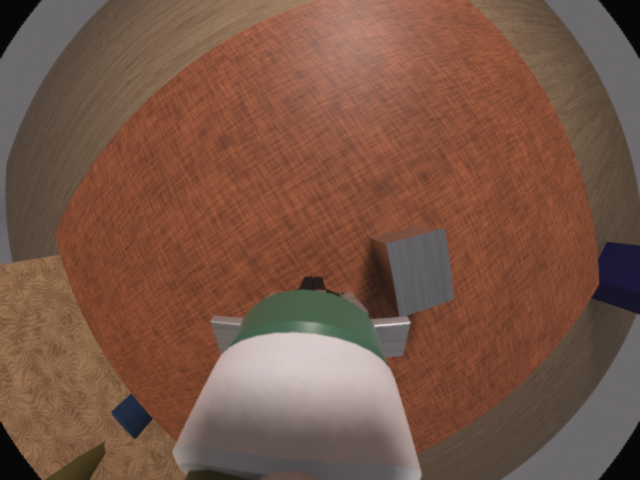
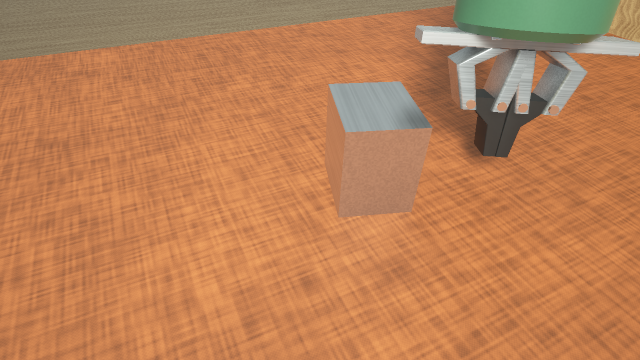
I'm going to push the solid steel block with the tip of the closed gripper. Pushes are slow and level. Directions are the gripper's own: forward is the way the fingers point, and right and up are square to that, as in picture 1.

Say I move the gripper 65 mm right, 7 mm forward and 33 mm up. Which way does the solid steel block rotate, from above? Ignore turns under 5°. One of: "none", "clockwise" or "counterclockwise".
clockwise

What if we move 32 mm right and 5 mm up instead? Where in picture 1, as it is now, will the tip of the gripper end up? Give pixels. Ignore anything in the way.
(357, 281)

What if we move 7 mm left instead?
(303, 288)

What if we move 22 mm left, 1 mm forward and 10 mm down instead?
(284, 299)

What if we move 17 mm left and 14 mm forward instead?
(292, 279)
